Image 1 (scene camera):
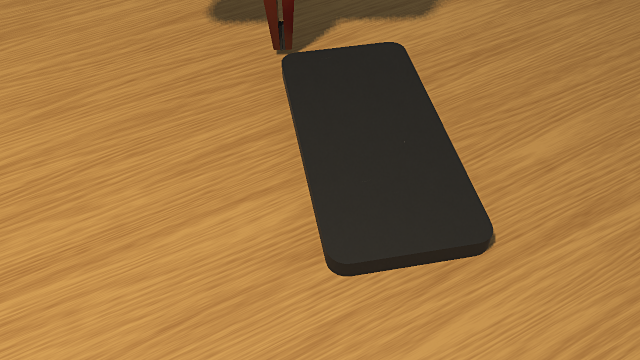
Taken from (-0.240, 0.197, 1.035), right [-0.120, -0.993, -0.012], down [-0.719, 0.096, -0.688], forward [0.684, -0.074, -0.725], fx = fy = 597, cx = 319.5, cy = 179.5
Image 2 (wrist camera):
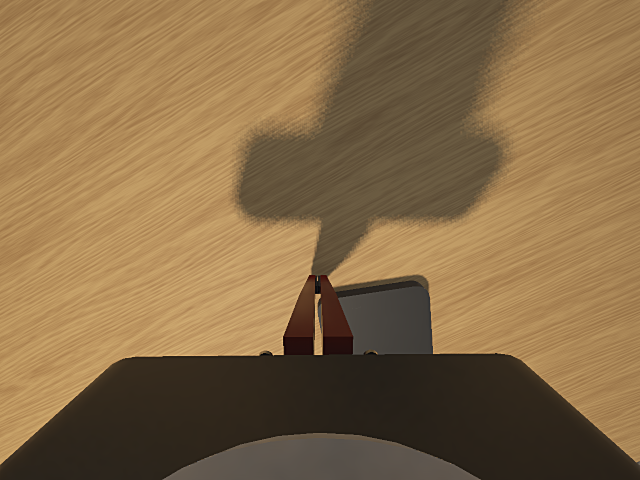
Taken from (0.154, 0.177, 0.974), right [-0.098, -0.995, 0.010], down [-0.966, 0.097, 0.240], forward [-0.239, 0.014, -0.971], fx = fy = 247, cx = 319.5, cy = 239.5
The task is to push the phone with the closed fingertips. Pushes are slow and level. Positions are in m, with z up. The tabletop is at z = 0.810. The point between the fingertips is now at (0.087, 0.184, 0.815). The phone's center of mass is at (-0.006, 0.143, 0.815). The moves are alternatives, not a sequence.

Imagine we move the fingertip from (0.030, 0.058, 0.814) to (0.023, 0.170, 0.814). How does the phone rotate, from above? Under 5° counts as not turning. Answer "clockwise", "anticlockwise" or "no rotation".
anticlockwise

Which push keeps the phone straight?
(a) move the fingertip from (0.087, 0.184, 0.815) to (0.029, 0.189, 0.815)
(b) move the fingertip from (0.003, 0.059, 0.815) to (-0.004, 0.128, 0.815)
(b)

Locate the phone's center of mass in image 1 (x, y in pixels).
(371, 139)

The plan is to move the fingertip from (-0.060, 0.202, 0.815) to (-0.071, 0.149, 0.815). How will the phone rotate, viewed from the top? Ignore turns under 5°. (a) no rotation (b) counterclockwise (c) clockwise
b

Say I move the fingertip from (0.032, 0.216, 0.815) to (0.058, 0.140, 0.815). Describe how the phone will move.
It slides, and turns clockwise by about 30° (seen from above).

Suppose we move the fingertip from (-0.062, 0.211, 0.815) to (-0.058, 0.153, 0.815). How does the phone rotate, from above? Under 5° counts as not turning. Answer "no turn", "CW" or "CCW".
CCW

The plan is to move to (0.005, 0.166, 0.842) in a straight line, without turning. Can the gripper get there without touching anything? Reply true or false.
false

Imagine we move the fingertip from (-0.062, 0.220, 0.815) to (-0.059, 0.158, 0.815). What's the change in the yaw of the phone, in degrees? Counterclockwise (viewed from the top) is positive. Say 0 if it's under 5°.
14

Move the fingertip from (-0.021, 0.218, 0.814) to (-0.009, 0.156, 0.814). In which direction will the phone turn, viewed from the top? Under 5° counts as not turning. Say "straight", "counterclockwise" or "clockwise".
straight

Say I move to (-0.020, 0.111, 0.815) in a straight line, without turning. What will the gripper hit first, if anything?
The phone

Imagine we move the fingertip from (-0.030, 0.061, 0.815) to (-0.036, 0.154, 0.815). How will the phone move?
It slides, and turns clockwise by about 30° (seen from above).

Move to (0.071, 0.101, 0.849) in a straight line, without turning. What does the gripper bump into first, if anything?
Nothing

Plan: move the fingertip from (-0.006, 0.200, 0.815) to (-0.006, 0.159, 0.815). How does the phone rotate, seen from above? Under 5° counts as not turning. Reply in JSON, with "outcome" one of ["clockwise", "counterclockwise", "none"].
{"outcome": "none"}

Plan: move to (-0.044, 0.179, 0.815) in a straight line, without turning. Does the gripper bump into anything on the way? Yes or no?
Yes

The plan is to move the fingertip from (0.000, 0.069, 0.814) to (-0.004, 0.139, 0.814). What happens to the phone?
It slides along with almost no turn.

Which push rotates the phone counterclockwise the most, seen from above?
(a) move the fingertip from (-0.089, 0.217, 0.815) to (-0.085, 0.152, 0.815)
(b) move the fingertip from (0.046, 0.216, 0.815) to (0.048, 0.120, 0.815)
(a)
